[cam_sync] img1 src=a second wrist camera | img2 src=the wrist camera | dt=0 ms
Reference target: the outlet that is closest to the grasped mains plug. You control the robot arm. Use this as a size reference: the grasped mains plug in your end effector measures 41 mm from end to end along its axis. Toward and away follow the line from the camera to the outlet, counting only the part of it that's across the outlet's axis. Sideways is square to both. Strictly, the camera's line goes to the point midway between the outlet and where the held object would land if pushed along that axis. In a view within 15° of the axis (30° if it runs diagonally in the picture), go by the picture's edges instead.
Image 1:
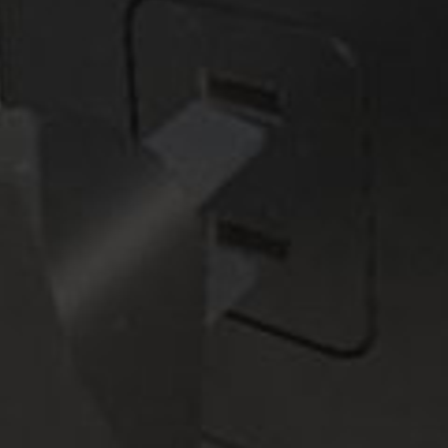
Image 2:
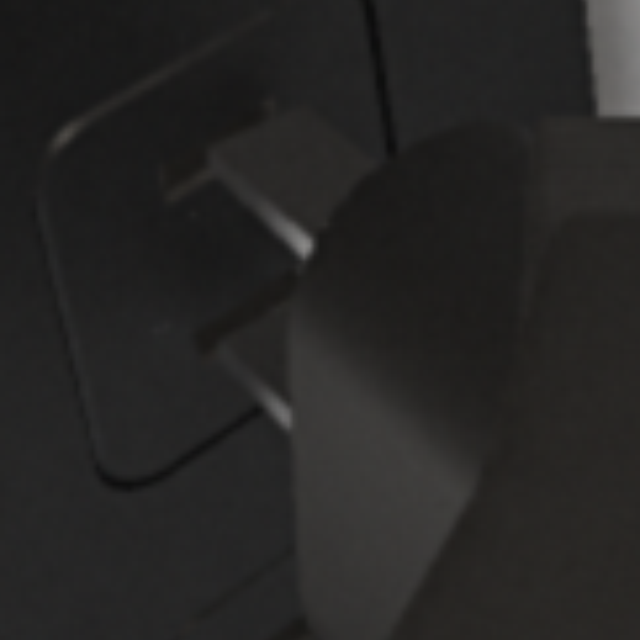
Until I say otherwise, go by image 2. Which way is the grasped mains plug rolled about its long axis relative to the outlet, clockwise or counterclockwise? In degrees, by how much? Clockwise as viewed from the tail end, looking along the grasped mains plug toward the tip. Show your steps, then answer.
Across its tip, its midline runs from [210, 252] to [306, 207]
Matched to the outlet, that would run from [211, 259] to [305, 200]
So it's rolled about 9° clockwise
=> 9 degrees clockwise

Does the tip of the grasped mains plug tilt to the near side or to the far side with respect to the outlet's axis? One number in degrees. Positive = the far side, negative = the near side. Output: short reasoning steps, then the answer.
Tip at [259, 229]
20 mm back along its center line: [467, 422]
If it were straight, that would be at [471, 439]
The difference has a component of 13.2 px to the near side
At about 11.49 px/mm, that's 13.2 / 11.49 = 1.1 mm
Its tail end leans asin(1.1 / 20) = 3° that way, so its tip points to the far side
=> 3
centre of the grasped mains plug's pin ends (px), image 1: [228, 188]
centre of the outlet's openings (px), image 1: [245, 170]
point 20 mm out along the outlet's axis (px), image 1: [98, 288]
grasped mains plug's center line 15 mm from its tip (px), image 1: [120, 287]
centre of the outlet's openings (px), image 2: [236, 234]
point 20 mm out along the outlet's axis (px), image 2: [444, 443]
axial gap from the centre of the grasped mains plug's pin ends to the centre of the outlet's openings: 1.5 mm
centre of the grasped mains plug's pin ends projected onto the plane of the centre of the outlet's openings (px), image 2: [244, 214]
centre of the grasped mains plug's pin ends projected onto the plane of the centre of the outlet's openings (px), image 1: [238, 179]

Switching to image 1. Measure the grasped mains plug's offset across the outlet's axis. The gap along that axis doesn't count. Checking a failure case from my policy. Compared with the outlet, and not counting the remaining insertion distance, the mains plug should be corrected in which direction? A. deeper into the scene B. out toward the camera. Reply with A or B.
B

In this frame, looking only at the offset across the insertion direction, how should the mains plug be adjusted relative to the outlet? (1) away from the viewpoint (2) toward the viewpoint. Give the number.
2
